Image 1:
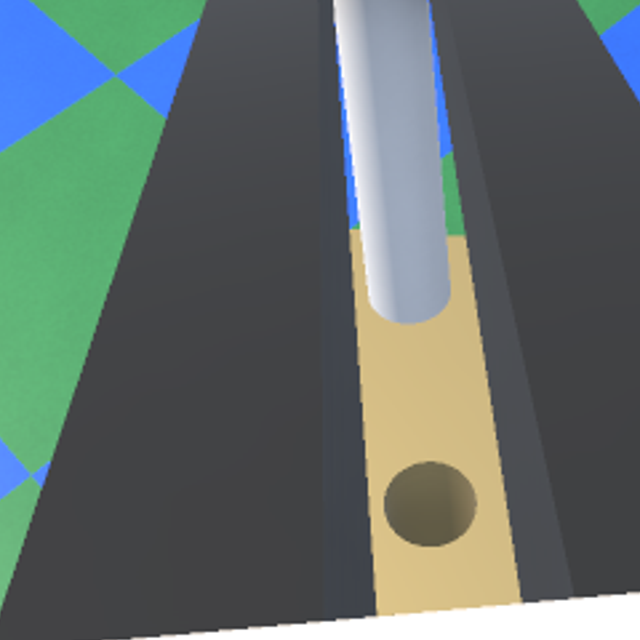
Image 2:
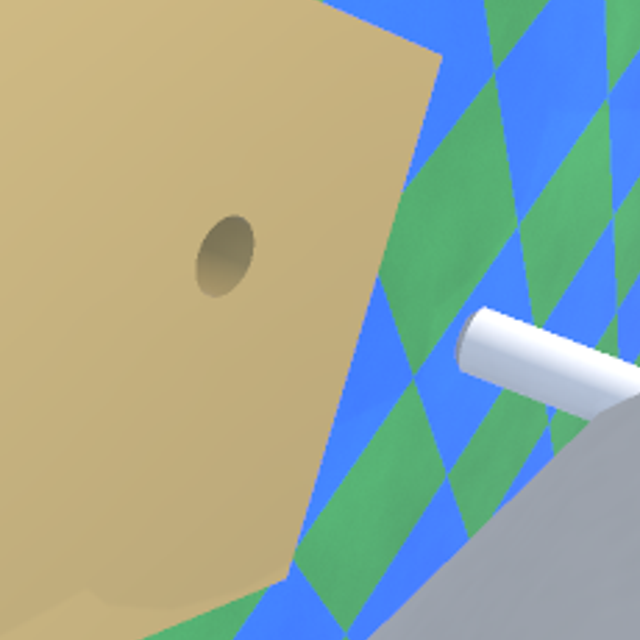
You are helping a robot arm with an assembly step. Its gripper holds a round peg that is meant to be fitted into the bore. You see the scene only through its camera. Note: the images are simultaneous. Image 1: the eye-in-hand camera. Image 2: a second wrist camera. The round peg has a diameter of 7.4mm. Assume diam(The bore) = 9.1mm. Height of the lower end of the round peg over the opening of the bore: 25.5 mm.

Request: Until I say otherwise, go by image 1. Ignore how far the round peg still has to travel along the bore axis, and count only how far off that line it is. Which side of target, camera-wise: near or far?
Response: Far.
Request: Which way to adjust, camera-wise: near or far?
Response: Near.
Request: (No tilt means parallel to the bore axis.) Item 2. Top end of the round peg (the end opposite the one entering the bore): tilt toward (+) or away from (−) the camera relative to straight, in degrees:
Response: -6°
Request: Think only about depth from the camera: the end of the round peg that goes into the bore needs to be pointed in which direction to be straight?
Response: Away from the camera
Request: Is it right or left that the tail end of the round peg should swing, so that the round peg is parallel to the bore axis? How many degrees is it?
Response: 1 degree left
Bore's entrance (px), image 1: [430, 503]
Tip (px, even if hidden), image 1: [410, 298]
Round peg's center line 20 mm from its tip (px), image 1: [394, 136]
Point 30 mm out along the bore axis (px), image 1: [409, 326]
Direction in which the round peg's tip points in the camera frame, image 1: [0.11, 0.79, 0.60]
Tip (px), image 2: [466, 336]
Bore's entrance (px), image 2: [225, 256]
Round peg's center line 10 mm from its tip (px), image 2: [552, 370]
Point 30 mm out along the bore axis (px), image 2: [477, 364]
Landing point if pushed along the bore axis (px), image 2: [262, 250]
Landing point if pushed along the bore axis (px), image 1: [427, 448]
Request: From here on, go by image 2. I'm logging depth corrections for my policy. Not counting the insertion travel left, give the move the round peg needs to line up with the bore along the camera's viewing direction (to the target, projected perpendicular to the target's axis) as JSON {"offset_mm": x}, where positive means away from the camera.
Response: {"offset_mm": -5.6}
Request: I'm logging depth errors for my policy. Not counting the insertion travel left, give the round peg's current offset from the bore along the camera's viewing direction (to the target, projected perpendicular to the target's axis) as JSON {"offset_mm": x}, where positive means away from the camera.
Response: {"offset_mm": 5.6}
